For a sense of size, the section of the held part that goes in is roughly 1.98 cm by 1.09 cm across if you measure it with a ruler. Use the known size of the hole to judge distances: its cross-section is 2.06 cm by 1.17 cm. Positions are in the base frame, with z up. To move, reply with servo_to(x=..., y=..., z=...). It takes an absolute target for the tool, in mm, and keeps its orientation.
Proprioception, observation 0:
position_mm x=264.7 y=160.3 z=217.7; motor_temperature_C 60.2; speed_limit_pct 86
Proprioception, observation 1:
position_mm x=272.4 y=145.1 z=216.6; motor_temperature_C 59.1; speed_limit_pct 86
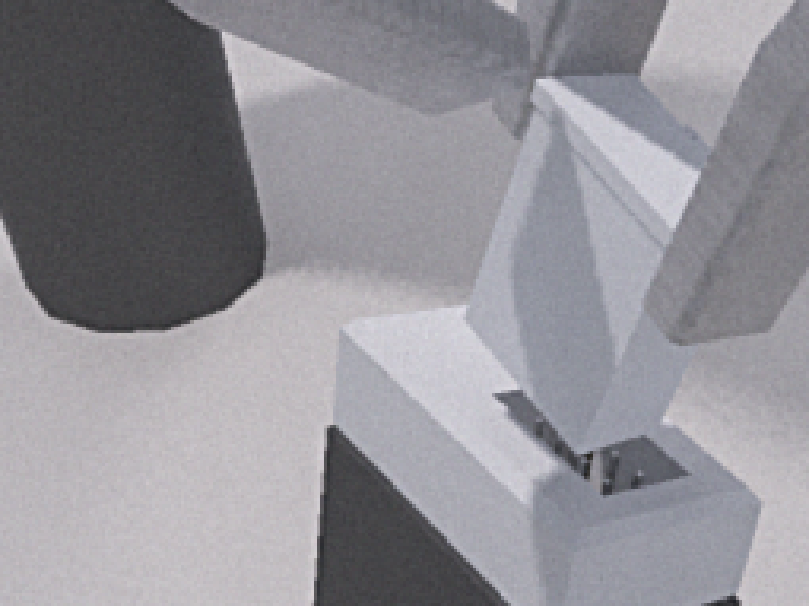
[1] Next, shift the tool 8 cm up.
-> servo_to(x=272.4, y=145.1, z=296.6)
